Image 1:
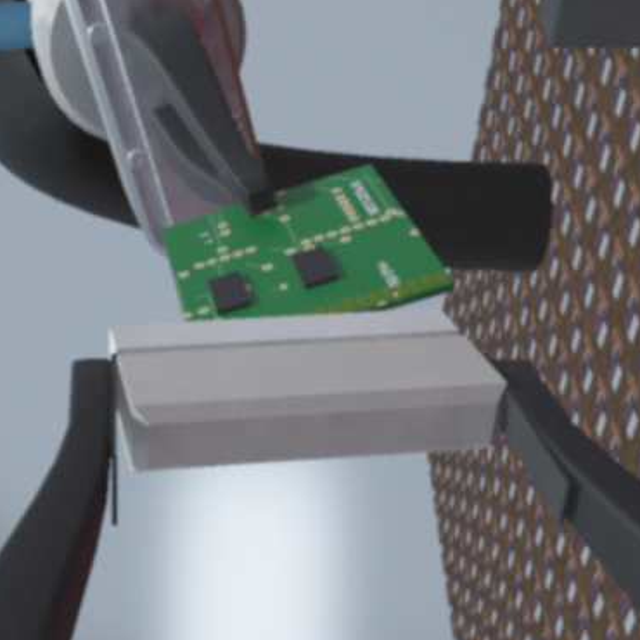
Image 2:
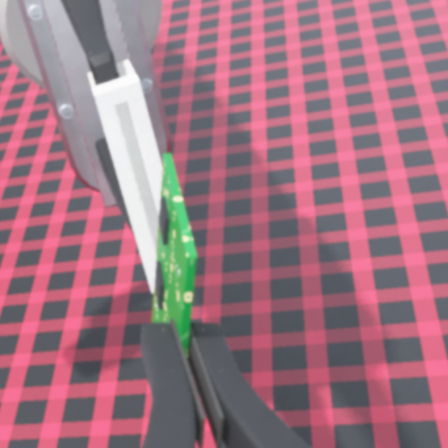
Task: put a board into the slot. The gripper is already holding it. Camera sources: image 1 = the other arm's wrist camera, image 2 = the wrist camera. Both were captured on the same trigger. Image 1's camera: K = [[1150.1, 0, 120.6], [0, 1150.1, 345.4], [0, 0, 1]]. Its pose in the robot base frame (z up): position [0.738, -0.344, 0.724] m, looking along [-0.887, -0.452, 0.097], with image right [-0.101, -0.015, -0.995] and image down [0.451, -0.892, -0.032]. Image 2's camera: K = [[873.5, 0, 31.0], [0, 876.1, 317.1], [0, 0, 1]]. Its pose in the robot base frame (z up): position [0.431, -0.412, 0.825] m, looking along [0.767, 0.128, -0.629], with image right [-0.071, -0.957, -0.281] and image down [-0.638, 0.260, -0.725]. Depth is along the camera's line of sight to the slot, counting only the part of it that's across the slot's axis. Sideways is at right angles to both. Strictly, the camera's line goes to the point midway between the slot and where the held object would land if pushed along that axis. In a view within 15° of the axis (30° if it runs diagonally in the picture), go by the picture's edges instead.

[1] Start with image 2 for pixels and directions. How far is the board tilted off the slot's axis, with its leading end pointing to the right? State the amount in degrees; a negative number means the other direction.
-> +4
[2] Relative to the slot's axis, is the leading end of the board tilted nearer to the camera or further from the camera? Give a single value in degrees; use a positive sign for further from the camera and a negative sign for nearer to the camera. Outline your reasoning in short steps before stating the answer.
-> Leading end at (160,241)
30 mm back along its center line: (173,312)
If it were straight, that would be at (182,302)
The difference has a component of 6.6 px further from the camera
At about 4.81 px/mm, that's 6.6 / 4.81 = 1.4 mm
Its rear end leans asin(1.4 / 30) = 3° that way, so its leading end points nearer to the camera
Answer: -3
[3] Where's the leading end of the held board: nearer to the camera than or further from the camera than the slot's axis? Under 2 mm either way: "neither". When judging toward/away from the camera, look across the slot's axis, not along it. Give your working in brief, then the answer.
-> Image 2: leading end at (160,241), slot at (146,193)
Image 1: leading end at (324,325), slot at (275,347)
Let g be the gap along the axis, d the offset away from image 2's camera, and s the offset to the right in image 2
s ≈ -0.5 mm
In image 2 it looks 10.6 mm out along the axis: 0.35 g + 0.94 d = 10.6
In image 1 it looks -0.7 mm out along the axis: 0.51 g - 0.48 d - 0.72 s = -0.7
Solving: g = 6.3 mm, d = 8.9 mm
Answer: further
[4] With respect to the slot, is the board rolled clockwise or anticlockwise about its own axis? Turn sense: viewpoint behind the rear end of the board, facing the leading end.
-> clockwise
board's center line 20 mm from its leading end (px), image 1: (295,264)
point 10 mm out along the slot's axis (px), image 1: (258,317)
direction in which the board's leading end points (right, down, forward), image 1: [0.08, 0.51, -0.86]
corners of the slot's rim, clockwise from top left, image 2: (115,106), (127,102), (174,272), (163,276)
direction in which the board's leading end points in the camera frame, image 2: [0.05, -0.51, 0.86]
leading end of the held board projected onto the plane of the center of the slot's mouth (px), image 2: (156,230)
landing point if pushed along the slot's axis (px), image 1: (336,344)
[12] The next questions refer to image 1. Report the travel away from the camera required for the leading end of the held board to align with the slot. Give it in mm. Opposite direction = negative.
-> -4.9
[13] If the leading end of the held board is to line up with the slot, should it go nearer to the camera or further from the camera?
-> nearer
